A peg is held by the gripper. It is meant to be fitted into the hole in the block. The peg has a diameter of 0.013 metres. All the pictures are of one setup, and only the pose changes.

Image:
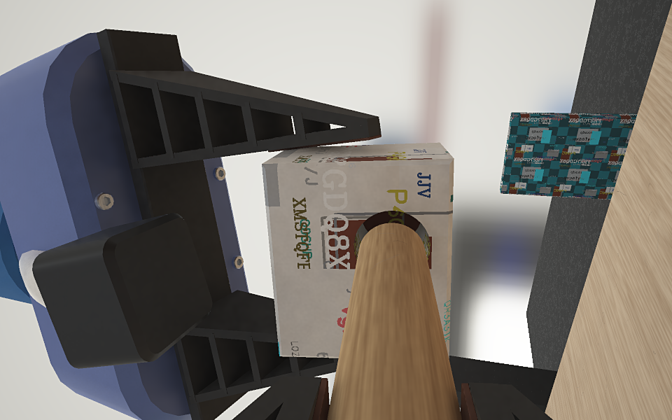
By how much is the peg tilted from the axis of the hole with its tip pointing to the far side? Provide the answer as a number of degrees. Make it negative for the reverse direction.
0
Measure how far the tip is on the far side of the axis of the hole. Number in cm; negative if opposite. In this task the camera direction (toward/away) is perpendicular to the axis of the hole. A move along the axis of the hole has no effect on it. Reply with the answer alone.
0.00
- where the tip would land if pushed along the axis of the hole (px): (391,247)

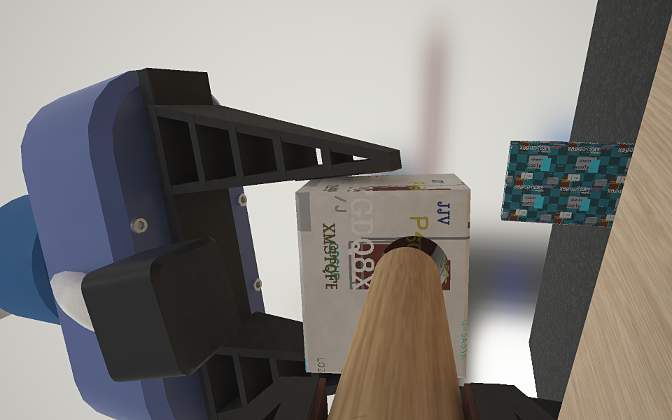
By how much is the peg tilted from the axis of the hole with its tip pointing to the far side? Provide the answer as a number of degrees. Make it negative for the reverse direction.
3
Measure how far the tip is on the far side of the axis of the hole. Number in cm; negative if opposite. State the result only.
-0.24
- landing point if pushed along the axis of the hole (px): (404,260)

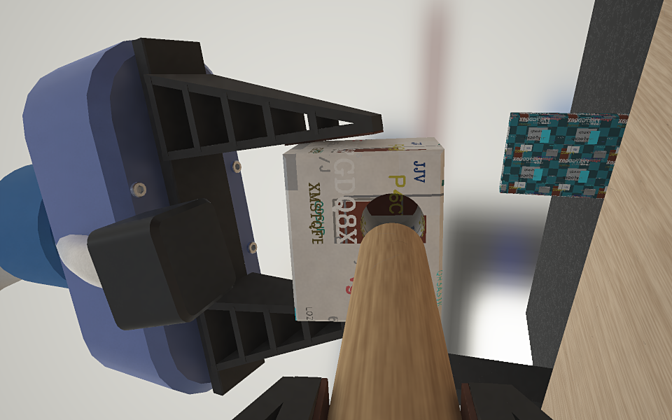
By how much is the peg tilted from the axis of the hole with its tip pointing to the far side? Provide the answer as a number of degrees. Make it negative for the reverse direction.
0
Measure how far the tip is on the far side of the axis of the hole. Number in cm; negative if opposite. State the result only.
-0.05
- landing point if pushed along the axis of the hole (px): (391,222)

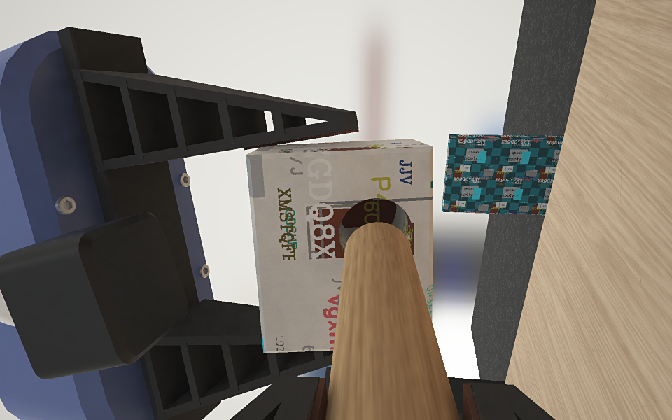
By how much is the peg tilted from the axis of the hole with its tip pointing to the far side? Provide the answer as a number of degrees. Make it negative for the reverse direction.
-2
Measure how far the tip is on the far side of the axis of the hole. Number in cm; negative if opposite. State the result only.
0.18
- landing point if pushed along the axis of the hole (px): (374,243)

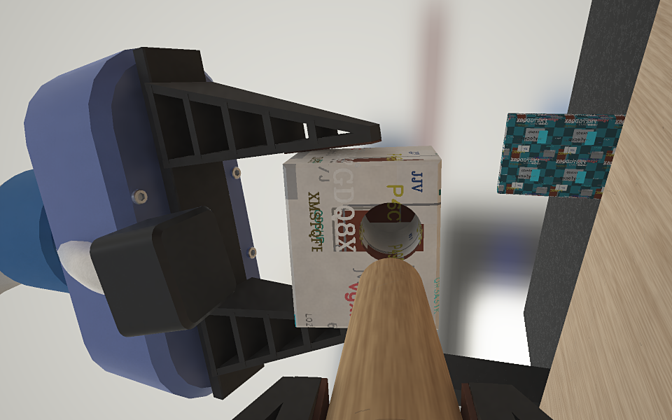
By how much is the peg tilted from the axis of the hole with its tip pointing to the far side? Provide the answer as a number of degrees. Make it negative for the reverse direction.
9
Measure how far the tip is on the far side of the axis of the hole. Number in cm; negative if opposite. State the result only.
0.42
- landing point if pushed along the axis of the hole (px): (389,249)

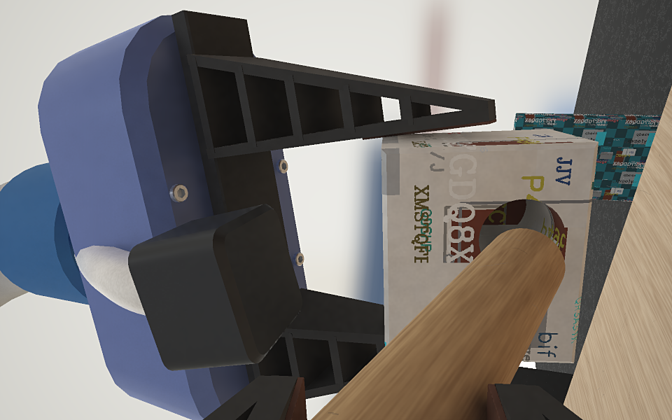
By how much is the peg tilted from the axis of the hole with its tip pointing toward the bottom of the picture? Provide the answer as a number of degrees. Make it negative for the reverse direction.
-2
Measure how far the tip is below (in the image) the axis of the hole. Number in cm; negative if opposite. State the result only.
0.24
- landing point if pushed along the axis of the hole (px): (516,250)

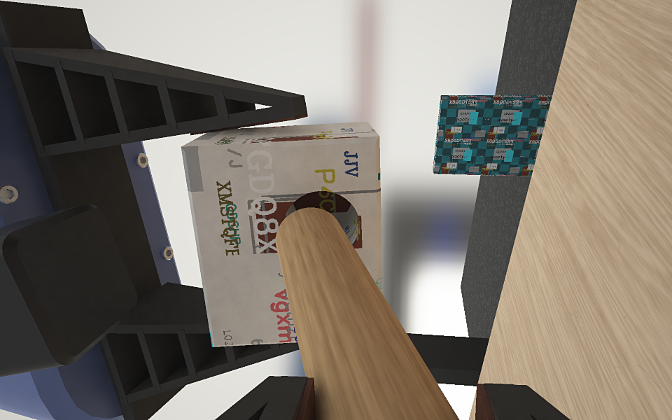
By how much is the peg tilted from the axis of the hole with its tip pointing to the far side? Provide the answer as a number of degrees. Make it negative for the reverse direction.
-2
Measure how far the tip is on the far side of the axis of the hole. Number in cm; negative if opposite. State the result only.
0.07
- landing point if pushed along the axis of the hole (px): (309,230)

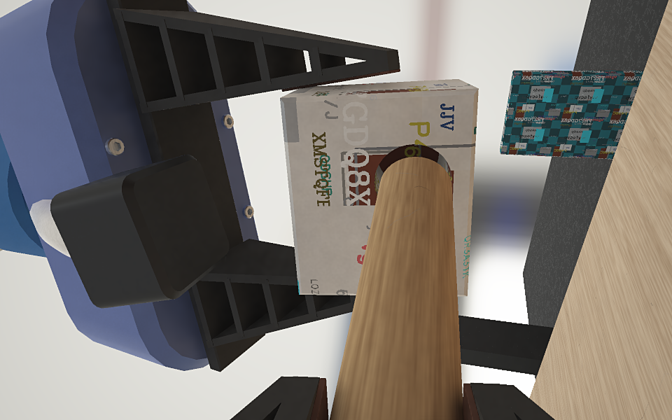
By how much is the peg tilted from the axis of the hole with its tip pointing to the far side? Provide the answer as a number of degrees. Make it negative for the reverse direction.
-12
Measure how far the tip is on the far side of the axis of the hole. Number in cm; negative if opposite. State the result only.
-0.17
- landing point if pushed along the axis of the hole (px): (412,174)
